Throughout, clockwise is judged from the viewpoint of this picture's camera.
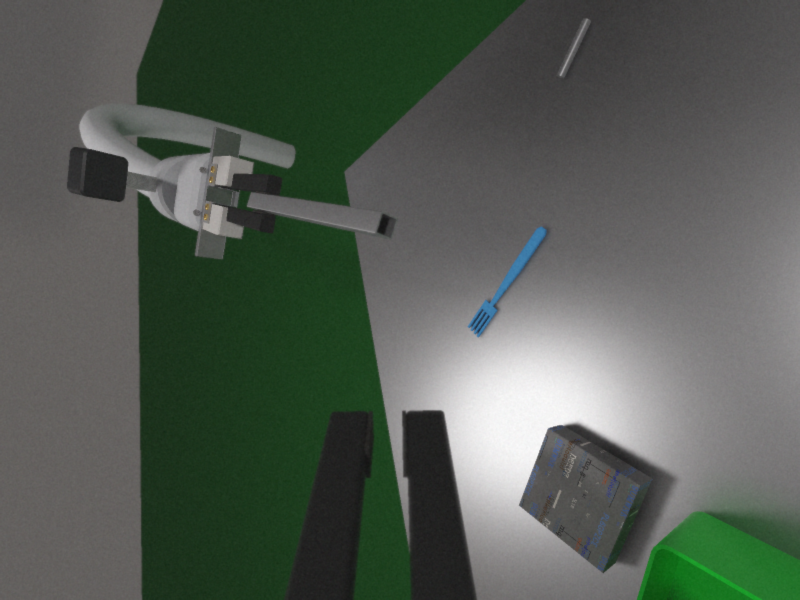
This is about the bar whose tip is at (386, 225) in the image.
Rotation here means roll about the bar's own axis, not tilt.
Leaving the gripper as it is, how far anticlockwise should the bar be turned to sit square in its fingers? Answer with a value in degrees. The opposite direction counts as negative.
8
